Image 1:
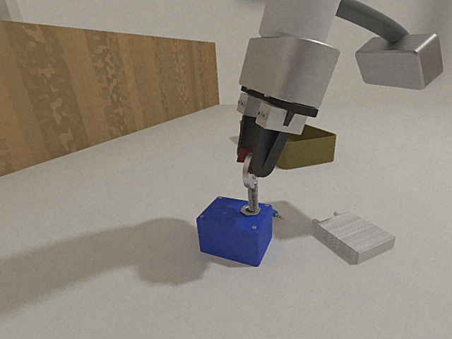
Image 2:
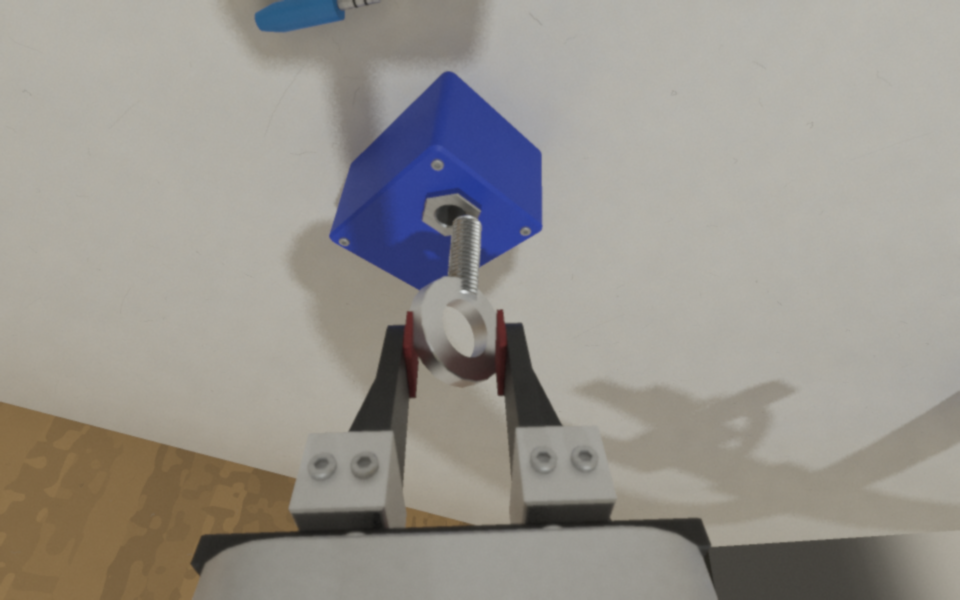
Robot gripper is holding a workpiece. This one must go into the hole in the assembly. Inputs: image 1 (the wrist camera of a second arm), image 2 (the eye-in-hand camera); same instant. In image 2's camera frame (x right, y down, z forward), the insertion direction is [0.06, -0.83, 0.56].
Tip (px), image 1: [253, 208]
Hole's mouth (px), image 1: [250, 209]
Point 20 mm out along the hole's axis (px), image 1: [249, 191]
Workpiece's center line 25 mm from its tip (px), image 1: [252, 186]
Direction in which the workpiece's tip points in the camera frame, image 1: [0.08, 0.91, 0.41]
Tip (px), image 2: [467, 224]
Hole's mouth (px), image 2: [450, 216]
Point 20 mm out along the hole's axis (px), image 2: [445, 261]
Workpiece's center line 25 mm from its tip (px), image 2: [462, 285]
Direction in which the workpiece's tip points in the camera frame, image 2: [0.04, -0.84, 0.54]
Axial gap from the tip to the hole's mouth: 4 mm
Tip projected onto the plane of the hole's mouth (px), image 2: [468, 215]
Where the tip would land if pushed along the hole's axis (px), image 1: [253, 212]
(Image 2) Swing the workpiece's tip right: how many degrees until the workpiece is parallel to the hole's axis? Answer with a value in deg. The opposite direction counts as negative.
1
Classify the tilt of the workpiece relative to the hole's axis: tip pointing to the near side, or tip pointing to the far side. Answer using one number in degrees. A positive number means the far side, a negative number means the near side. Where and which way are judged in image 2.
-1
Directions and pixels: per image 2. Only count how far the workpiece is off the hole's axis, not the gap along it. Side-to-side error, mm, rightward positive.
6 mm
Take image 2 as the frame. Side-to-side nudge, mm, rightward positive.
-6 mm
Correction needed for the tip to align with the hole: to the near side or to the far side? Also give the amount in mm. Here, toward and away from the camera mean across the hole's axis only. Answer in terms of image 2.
Far side, 1 mm
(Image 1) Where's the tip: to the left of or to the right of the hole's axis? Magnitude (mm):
Right, 3 mm
